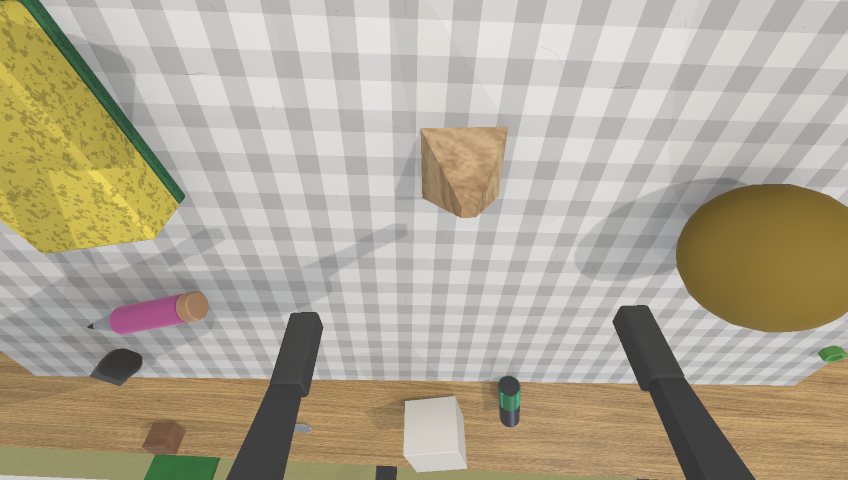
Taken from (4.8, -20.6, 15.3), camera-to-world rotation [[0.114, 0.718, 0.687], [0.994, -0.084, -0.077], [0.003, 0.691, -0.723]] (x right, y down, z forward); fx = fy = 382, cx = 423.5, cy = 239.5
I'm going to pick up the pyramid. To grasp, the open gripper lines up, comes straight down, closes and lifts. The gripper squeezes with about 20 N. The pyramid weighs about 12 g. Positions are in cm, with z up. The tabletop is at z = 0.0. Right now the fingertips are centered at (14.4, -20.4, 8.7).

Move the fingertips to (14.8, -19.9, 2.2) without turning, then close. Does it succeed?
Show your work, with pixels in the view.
Open fingertips: (364, 195) and (569, 190)
Their height above the table: 2.2 cm
Way in: clear.
The fingers overlap it by 1.3 cm from their tips.
Width at the pads: 1.7 cm
Once gripped, the pads press on it about 25° from head-on.
Weight: about 12 g
Center of mass: (463, 177), 0.0 cm horizontally from the middle of where it's gripped
The pads can hold that.
Answer: Yes

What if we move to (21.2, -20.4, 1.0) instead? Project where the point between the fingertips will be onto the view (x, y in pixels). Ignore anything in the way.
(459, 271)

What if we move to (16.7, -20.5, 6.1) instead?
(461, 294)
